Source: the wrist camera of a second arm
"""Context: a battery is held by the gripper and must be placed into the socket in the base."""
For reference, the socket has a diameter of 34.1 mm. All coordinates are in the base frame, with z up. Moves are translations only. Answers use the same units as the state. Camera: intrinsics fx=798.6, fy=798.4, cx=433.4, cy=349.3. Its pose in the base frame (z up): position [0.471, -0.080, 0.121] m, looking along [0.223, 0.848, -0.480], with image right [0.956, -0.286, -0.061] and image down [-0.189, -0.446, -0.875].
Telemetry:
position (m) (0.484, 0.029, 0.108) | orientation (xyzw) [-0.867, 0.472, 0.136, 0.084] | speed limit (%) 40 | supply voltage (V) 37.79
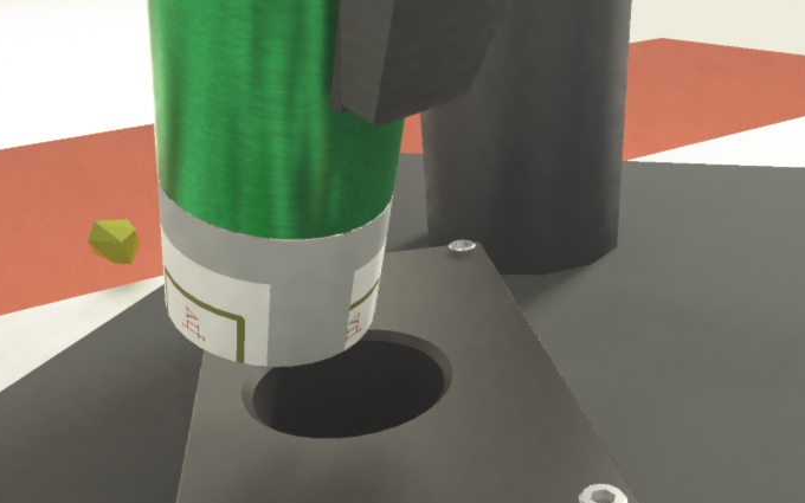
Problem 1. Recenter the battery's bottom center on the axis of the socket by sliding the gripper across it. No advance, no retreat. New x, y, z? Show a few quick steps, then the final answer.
Now at (0.484, 0.029, 0.108)
Move by (0.011, 0.002, 0.000)
x: 0.484 + 0.011 = 0.495
y: 0.029 + 0.002 = 0.031
z: 0.108 + 0.000 = 0.108
So: (0.495, 0.031, 0.108)

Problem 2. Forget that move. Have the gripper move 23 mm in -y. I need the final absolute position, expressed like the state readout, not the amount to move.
(0.484, 0.006, 0.108)
